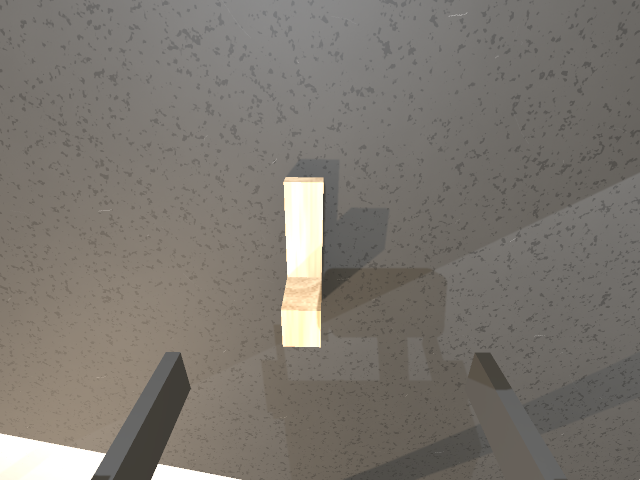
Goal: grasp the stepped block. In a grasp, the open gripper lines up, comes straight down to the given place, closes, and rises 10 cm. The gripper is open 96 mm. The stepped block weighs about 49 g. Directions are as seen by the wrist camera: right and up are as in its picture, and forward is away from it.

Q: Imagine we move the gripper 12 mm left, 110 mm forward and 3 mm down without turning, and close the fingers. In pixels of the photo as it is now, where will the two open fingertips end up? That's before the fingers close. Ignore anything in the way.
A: (236, 308) and (375, 308)

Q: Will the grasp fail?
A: Yes.

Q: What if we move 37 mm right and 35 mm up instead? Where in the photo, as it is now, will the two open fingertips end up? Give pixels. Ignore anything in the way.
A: (295, 266) and (578, 264)

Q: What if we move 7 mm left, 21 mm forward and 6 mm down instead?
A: (190, 362) and (426, 362)

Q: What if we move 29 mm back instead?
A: (139, 414) and (522, 416)

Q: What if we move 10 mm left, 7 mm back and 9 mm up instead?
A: (146, 348) and (444, 348)
